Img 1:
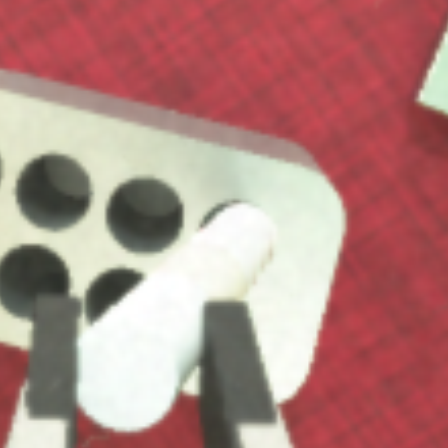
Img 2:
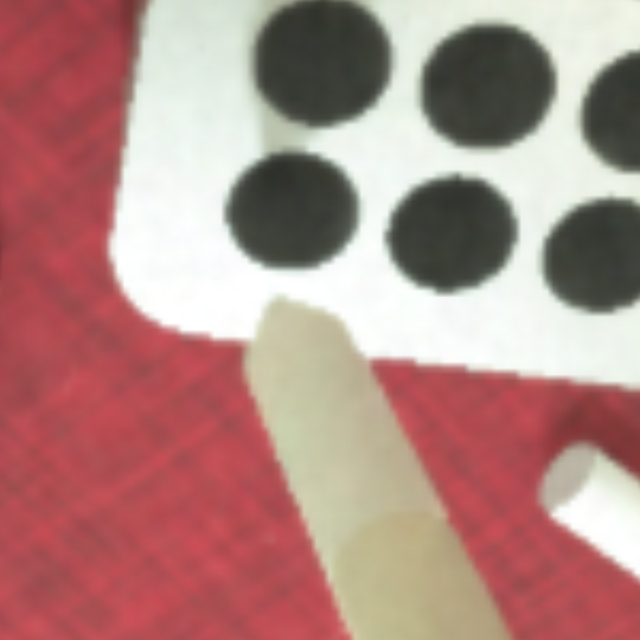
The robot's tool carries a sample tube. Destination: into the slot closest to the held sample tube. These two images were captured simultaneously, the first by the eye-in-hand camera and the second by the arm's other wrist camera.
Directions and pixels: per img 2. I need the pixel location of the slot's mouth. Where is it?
[293, 213]
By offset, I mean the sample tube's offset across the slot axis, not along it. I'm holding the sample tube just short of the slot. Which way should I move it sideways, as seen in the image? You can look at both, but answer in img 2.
Right.
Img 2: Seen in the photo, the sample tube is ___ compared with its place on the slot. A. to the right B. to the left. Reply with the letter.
B
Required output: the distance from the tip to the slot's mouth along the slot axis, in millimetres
13.3 mm
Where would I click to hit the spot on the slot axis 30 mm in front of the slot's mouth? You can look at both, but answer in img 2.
[306, 340]
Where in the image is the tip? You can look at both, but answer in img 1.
[253, 227]
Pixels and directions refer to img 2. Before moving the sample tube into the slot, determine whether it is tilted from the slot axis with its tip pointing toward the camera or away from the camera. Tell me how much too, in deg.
toward, 1°
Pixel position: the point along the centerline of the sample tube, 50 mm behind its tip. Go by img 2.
[398, 568]
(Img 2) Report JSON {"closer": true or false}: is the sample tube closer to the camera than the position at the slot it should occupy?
{"closer": false}
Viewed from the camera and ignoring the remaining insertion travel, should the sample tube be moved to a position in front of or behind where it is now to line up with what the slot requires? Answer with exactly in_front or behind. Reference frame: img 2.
in_front
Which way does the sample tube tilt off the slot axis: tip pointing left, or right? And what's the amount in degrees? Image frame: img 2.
left, 11°
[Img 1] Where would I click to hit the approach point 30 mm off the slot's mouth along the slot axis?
[240, 272]
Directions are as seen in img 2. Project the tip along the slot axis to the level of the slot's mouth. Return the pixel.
[272, 251]
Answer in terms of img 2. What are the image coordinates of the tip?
[277, 306]
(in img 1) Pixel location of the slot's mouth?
[237, 239]
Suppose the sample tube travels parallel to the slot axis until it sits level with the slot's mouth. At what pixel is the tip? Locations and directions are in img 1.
[250, 215]
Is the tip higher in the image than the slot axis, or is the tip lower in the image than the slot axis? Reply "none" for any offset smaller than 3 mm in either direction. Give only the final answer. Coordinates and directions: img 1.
higher
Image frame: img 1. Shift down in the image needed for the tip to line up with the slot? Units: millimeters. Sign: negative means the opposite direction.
5.1
